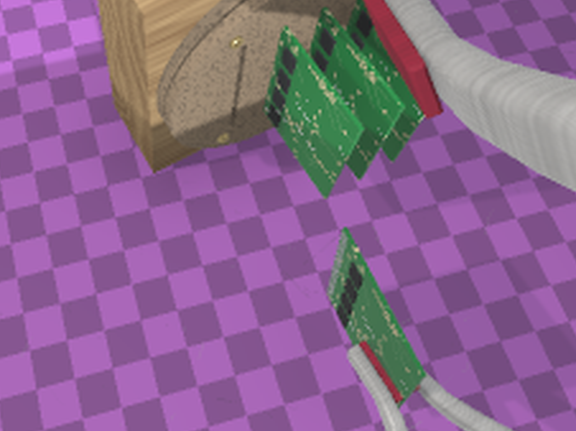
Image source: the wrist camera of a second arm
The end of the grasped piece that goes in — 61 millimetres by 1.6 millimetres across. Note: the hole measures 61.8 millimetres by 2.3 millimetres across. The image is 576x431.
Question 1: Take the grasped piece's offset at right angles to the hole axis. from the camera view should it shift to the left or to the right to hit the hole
to the right
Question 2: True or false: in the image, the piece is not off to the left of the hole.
False
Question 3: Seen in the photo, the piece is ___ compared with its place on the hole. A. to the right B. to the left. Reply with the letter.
B
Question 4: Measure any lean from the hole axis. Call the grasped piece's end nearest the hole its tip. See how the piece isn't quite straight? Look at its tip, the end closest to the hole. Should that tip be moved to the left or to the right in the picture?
Left
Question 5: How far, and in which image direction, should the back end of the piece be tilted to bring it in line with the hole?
7° to the right
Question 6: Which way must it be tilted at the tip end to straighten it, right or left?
left
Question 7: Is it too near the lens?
No
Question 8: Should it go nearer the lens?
Yes
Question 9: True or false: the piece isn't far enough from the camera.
False
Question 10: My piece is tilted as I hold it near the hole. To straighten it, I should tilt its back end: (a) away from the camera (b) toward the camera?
a
